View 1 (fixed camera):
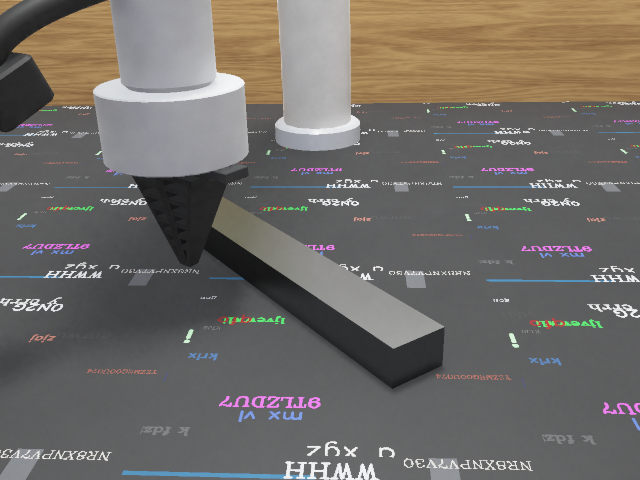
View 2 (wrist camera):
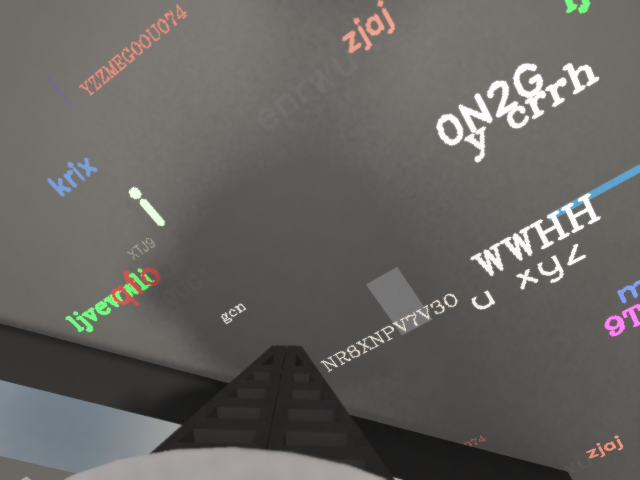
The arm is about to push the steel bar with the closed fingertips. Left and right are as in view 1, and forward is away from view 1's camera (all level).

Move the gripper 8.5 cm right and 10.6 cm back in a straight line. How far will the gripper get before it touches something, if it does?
All the way
